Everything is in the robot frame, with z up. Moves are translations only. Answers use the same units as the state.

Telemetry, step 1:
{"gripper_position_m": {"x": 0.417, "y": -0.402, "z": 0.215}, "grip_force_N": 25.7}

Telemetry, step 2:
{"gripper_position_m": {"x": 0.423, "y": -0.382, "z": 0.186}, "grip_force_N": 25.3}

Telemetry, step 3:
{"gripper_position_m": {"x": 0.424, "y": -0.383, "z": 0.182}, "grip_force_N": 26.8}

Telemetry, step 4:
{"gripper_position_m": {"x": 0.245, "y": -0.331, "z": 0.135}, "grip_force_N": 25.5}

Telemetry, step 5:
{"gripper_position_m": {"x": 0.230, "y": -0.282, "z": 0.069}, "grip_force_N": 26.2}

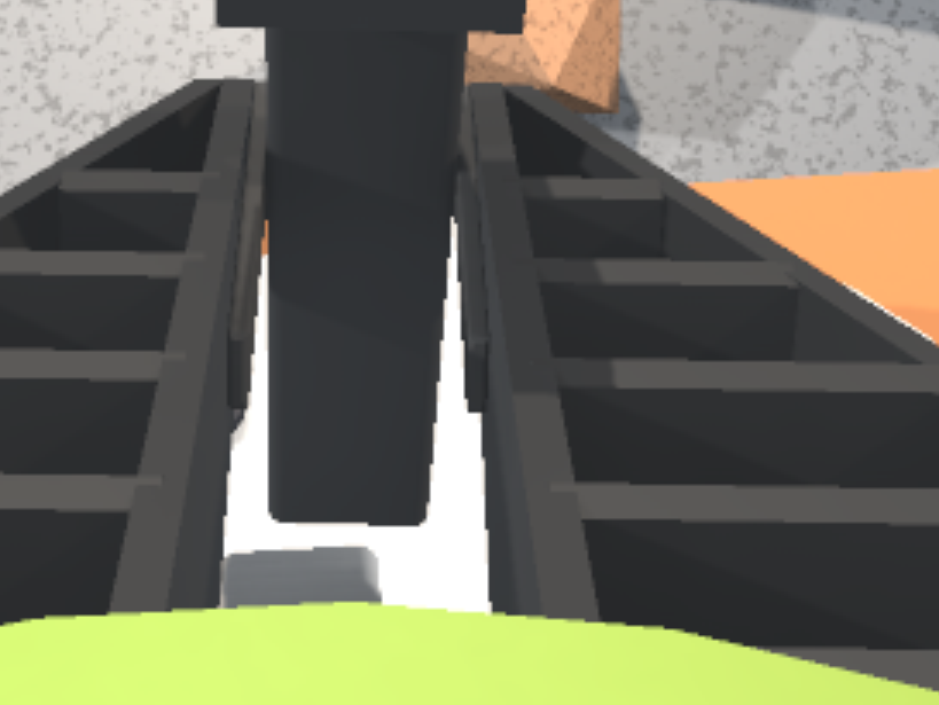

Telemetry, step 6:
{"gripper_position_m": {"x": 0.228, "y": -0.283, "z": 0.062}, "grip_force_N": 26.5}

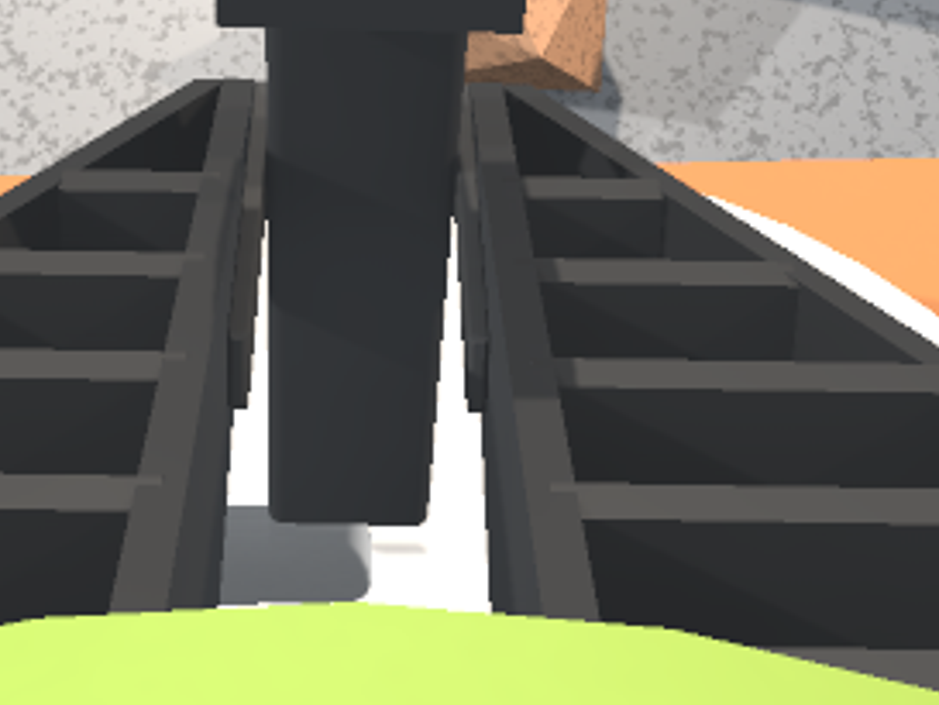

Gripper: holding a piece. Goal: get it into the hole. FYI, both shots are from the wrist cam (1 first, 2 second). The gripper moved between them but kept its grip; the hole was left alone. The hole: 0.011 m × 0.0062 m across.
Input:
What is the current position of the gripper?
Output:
{"x": 0.228, "y": -0.283, "z": 0.062}
